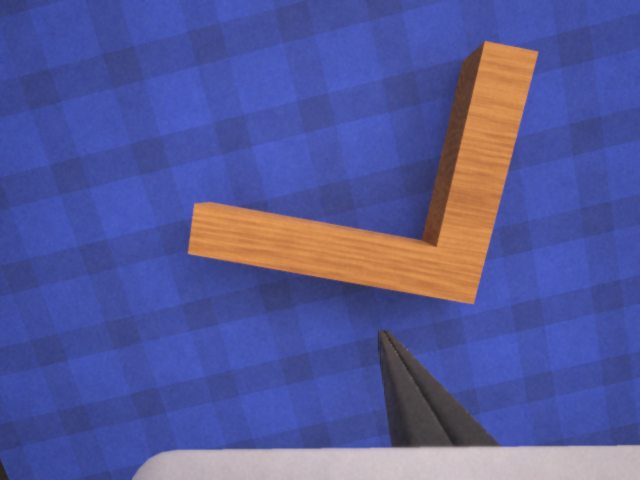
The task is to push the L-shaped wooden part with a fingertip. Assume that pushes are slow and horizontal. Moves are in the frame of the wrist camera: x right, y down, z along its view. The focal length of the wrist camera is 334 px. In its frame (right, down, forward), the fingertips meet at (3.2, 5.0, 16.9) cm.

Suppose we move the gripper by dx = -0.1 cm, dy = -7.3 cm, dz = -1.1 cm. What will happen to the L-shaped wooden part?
It slides along with almost no turn.
